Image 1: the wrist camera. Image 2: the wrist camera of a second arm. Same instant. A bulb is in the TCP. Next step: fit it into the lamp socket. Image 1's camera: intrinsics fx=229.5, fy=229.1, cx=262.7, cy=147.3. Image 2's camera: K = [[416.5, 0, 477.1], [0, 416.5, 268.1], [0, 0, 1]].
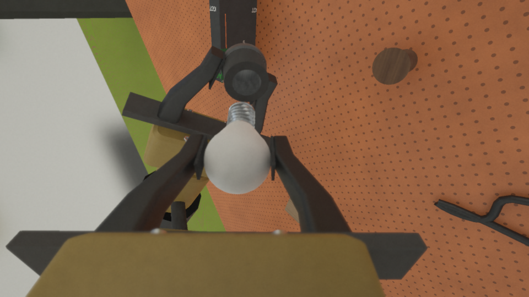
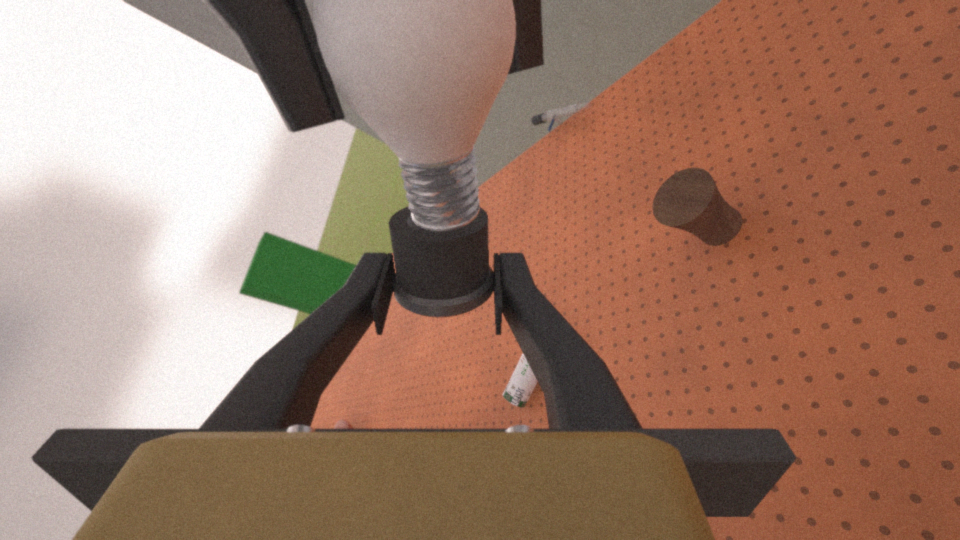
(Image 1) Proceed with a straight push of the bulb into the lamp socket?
Not yet. Tilt the bulb's rear end 8 deg to the right and 6 deg nearer to the camera, pivoting on its leading end. Shift the bulb 0.56 cm to the right and 1.44 cm nearer to the camera. Then push it straight in.
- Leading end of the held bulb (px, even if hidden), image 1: (241, 111)
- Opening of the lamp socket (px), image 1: (246, 83)
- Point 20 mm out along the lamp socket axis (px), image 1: (249, 101)
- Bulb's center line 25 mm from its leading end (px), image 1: (239, 141)
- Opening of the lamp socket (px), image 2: (438, 218)
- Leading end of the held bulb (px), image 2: (445, 212)
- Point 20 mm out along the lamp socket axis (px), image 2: (432, 146)
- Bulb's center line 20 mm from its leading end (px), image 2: (432, 131)
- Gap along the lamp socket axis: 0.82 cm
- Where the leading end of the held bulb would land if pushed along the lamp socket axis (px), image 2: (448, 242)
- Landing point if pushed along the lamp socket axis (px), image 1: (240, 103)
